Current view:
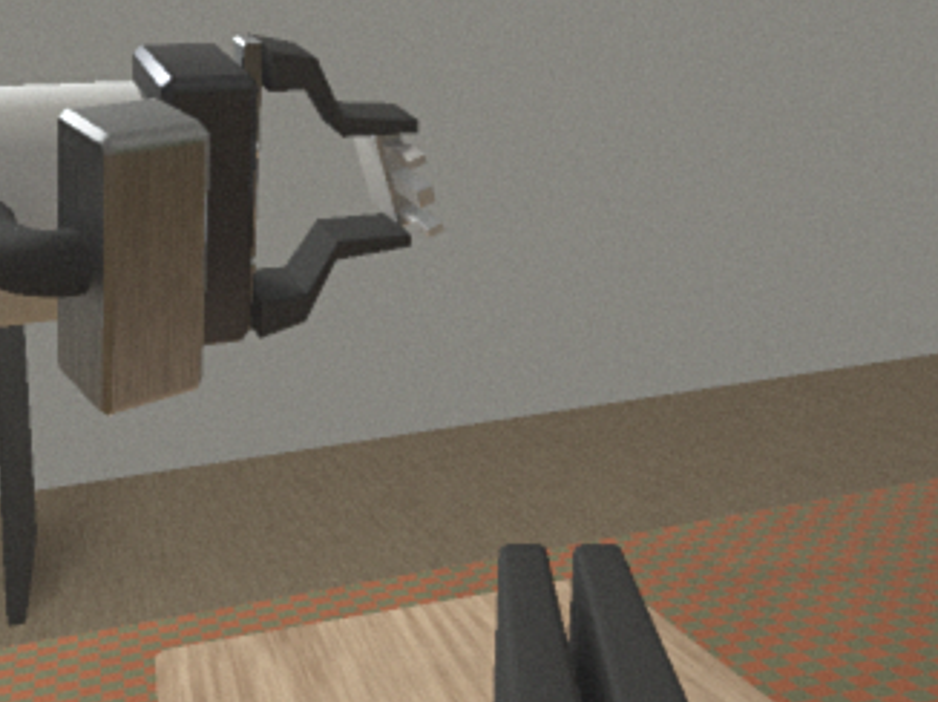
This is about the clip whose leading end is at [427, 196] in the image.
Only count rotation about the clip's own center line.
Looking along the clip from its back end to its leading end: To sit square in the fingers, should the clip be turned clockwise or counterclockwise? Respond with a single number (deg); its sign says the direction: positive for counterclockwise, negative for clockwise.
+18.5

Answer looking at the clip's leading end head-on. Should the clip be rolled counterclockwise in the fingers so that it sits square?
no

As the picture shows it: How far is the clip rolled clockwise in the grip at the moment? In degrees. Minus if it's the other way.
-18.5
